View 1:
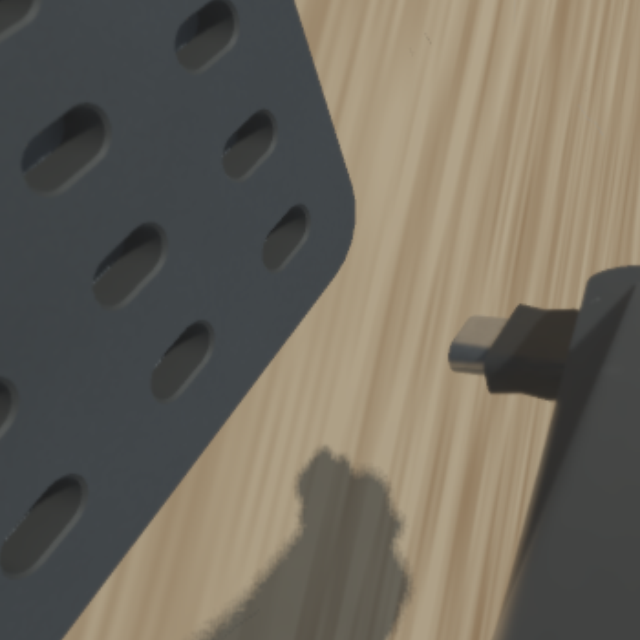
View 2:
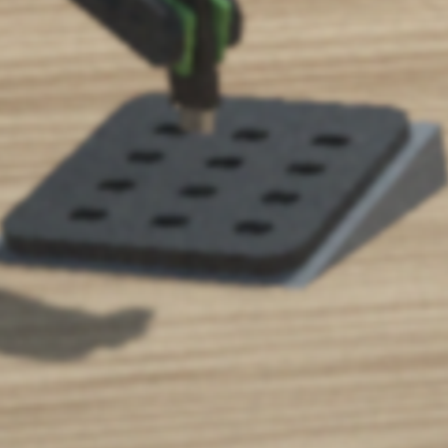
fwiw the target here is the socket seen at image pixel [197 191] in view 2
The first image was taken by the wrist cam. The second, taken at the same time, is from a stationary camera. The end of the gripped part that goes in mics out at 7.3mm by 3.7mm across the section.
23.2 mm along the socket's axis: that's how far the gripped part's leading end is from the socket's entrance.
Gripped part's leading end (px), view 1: x=463, y=343
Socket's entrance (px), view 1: x=132, y=265
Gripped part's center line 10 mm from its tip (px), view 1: x=553, y=352
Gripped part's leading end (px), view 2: x=197, y=128
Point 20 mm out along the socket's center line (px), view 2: x=181, y=100
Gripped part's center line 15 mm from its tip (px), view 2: x=191, y=54
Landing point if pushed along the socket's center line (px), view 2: x=215, y=236
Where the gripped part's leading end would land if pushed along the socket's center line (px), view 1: x=270, y=304

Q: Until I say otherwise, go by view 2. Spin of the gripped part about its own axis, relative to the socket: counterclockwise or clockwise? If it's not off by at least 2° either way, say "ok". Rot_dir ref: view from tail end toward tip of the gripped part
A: Clockwise

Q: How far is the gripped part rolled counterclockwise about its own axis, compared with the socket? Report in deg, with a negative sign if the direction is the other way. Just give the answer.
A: -9

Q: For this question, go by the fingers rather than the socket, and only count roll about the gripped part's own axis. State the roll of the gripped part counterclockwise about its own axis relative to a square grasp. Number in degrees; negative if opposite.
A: 19

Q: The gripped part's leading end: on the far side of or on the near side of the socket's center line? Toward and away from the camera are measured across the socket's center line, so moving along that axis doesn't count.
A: Near side

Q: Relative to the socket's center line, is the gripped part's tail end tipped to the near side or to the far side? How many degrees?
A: Far side, 4°

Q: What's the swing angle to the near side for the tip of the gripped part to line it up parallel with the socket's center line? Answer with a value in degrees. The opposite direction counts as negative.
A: -4

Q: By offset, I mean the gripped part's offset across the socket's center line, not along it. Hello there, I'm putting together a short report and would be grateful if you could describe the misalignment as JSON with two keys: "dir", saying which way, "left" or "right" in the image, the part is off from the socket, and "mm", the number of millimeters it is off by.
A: {"dir": "right", "mm": 2}

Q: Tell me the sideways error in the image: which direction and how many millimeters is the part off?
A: Right, 2 mm

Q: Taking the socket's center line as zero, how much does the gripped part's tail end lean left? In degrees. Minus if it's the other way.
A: -4

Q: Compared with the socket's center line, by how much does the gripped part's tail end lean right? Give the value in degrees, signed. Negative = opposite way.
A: 4

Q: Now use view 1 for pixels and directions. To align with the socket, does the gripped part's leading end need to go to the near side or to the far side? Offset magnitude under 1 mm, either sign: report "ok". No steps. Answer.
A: Near side

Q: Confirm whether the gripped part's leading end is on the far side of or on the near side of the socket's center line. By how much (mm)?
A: Far side, 21 mm

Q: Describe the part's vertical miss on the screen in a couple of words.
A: Too far down

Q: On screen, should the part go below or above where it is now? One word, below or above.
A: above
